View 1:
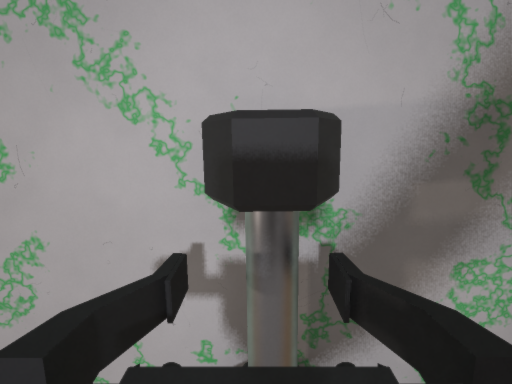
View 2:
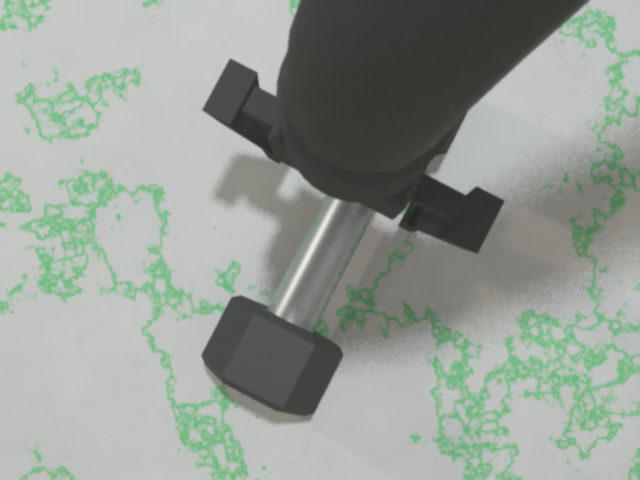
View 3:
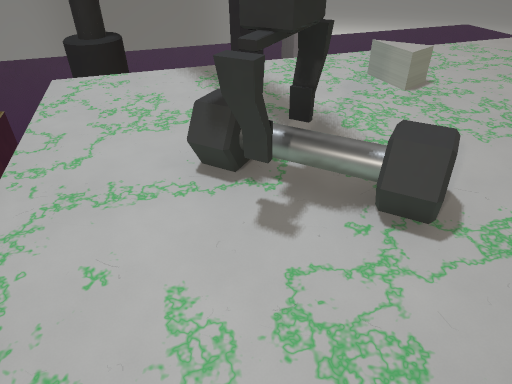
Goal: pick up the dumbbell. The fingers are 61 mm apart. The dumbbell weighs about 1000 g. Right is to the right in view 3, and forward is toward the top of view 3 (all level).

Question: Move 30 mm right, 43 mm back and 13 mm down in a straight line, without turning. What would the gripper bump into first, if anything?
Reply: The dumbbell
